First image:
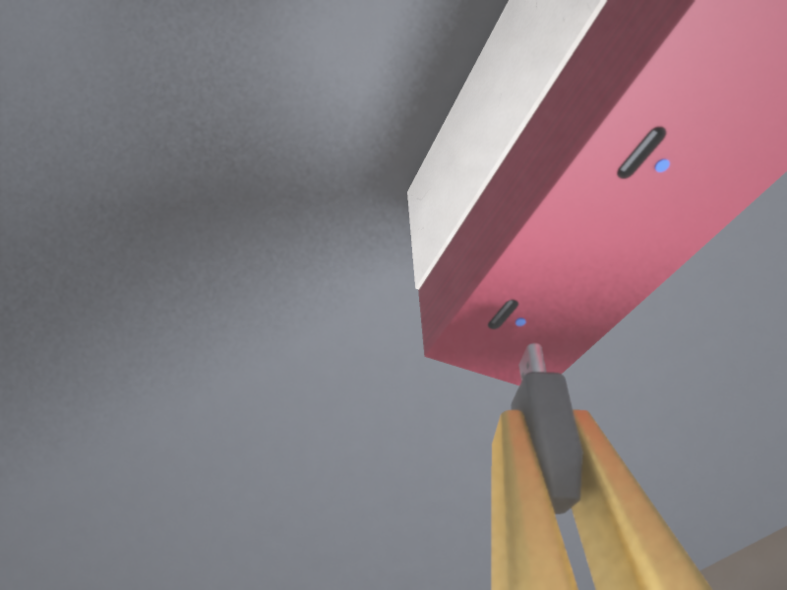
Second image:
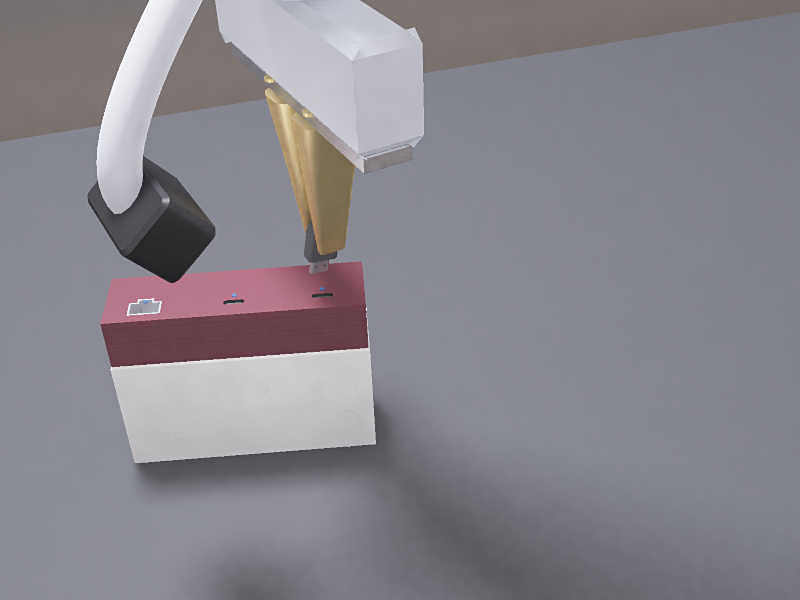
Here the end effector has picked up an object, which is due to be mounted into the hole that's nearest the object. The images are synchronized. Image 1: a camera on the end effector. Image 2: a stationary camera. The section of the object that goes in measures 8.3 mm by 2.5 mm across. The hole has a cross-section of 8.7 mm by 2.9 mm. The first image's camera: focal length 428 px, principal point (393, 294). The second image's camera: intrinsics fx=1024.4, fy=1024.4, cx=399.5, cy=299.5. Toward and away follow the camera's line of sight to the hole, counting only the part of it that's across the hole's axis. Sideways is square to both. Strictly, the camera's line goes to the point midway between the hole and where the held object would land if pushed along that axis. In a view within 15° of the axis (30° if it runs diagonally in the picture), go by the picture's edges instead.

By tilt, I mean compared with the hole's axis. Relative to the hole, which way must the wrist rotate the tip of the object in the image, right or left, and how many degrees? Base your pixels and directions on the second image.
Right, 10 degrees
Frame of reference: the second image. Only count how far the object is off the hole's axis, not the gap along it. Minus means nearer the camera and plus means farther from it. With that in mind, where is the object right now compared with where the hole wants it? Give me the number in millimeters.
+2.8 mm
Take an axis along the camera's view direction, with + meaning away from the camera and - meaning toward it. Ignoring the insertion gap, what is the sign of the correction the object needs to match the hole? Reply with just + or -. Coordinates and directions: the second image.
-
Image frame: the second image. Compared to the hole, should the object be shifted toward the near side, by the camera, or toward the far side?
Toward the near side, 2.8 mm.
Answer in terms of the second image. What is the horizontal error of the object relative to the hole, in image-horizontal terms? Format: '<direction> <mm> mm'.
left 0.6 mm
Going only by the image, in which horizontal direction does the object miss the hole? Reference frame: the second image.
Leftward
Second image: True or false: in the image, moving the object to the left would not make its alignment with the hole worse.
False
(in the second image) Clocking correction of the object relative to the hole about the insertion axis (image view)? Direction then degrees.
CW 25 deg
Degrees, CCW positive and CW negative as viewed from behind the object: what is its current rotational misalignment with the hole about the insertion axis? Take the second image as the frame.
25°
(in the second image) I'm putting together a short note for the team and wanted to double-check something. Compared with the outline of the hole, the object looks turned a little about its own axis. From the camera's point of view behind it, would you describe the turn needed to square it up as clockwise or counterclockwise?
Clockwise
